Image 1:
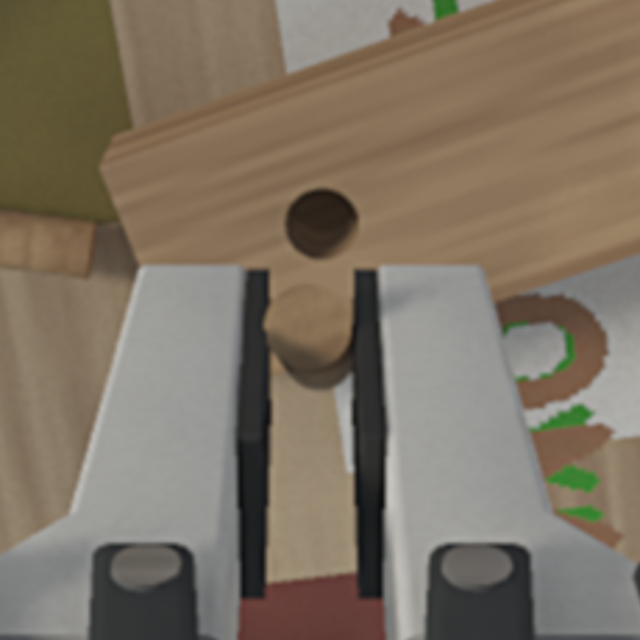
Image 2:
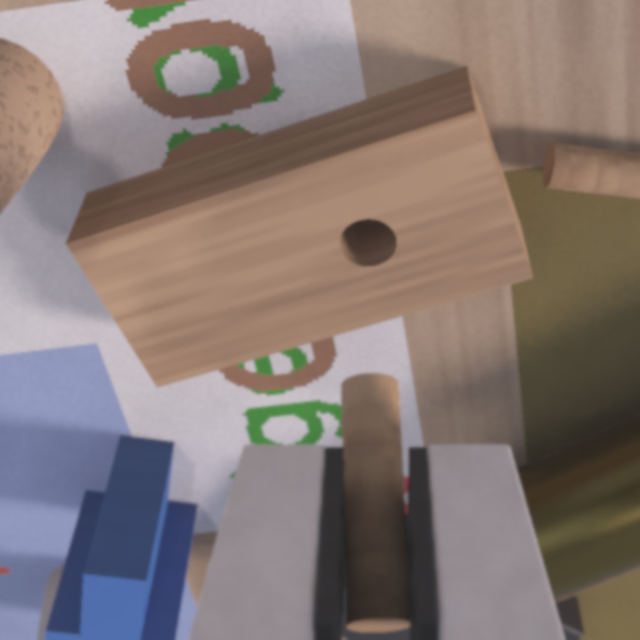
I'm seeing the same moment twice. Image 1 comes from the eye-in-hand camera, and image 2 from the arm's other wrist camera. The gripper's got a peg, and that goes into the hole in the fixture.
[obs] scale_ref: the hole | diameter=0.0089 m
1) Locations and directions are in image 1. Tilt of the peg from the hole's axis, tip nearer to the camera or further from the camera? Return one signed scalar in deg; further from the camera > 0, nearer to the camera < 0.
25
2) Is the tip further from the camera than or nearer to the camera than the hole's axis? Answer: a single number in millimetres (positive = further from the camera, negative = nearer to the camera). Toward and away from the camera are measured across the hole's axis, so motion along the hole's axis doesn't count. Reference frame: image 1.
3
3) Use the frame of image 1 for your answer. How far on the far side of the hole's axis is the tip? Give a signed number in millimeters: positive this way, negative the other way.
3
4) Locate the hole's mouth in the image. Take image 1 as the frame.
(322, 224)
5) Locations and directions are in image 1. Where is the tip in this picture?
(319, 355)
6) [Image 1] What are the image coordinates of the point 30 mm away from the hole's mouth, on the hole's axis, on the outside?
(320, 307)
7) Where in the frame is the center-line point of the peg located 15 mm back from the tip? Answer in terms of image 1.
(314, 341)
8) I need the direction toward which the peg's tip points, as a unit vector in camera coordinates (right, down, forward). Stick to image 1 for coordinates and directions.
[0.04, 0.06, 1.00]
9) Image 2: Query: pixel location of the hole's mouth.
(368, 243)
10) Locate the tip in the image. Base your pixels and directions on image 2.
(369, 384)
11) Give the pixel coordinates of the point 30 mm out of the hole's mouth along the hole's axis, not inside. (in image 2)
(369, 368)
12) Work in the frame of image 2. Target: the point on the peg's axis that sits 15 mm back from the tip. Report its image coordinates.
(374, 500)
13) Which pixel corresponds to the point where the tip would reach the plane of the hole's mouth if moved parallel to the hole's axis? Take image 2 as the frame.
(368, 227)
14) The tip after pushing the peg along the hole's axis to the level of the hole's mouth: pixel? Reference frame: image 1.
(321, 247)
